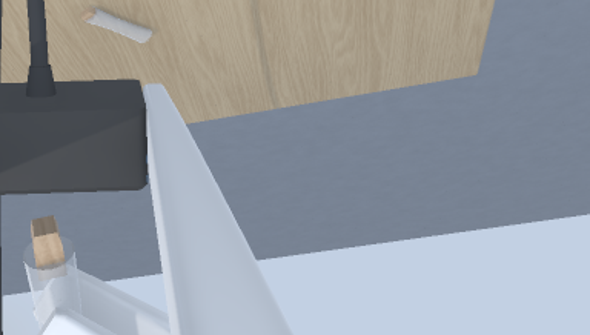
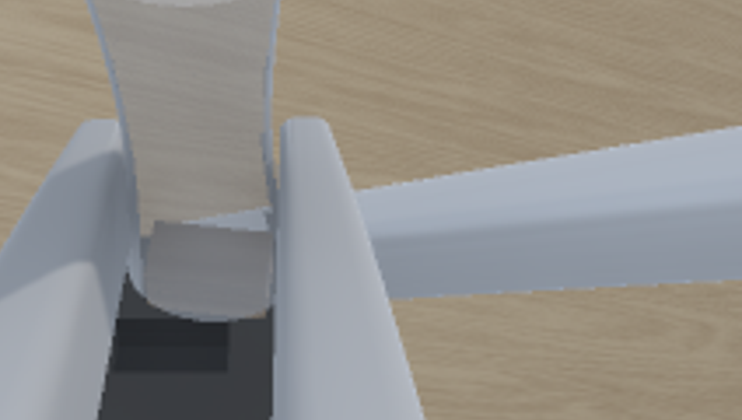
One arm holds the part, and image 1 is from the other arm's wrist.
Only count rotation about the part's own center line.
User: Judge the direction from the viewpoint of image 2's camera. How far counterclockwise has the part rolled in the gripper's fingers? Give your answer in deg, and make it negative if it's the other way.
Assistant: -7
